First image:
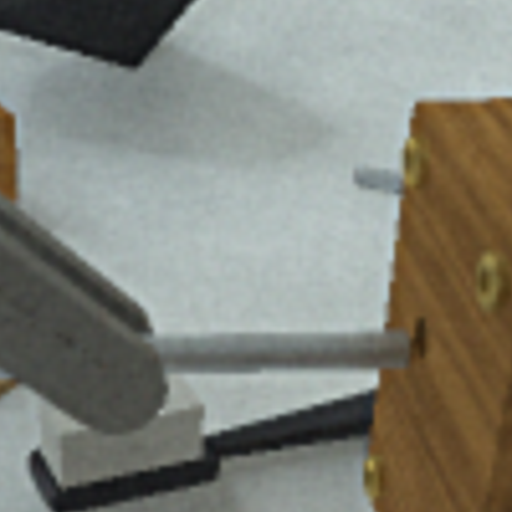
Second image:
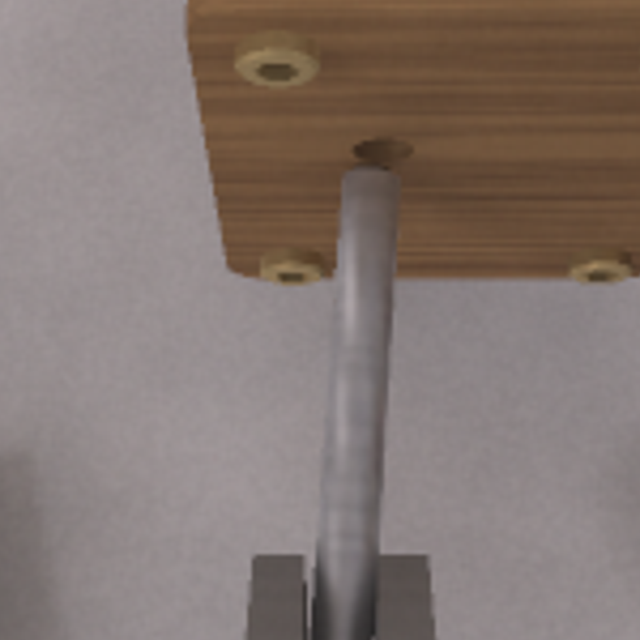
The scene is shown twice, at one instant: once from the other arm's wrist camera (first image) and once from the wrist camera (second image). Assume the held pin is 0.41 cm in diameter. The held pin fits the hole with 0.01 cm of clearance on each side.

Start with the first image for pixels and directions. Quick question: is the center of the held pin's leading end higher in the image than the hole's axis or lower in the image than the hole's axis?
lower

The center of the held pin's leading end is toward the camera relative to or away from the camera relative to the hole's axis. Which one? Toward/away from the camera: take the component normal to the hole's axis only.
away

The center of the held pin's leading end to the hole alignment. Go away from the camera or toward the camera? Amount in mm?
toward, 2 mm

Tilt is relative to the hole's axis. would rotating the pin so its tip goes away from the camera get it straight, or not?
yes

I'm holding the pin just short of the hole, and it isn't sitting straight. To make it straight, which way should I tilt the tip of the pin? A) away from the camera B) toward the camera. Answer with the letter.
A
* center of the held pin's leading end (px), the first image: (409, 349)
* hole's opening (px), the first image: (421, 338)
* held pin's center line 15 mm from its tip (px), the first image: (271, 352)
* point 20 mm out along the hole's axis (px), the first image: (236, 348)
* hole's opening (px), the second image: (383, 150)
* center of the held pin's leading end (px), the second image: (372, 171)
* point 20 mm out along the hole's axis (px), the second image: (386, 433)
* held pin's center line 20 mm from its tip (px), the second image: (354, 451)
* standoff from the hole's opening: 1 mm
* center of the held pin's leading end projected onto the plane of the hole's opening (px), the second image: (372, 160)
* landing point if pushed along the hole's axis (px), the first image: (417, 349)
